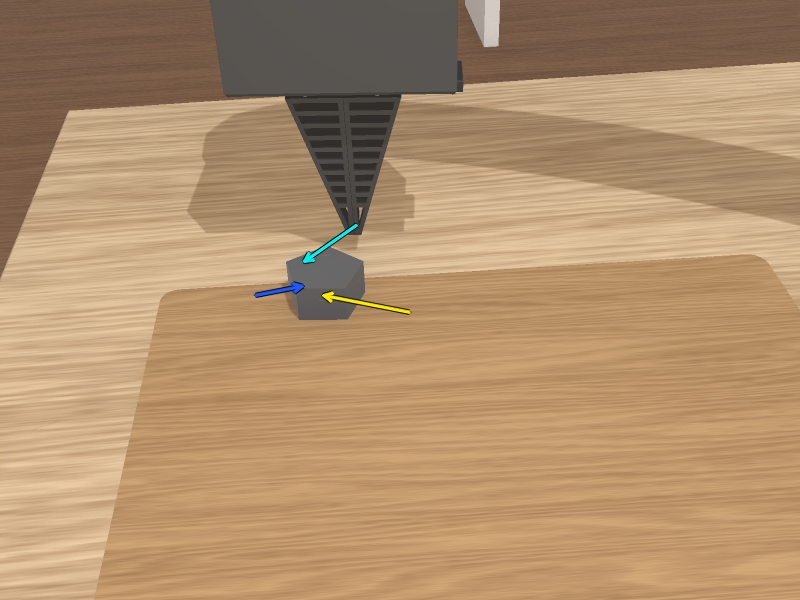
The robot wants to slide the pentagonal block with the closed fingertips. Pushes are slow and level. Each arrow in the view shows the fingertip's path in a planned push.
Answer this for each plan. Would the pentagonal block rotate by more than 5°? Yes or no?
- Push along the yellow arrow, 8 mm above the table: Yes
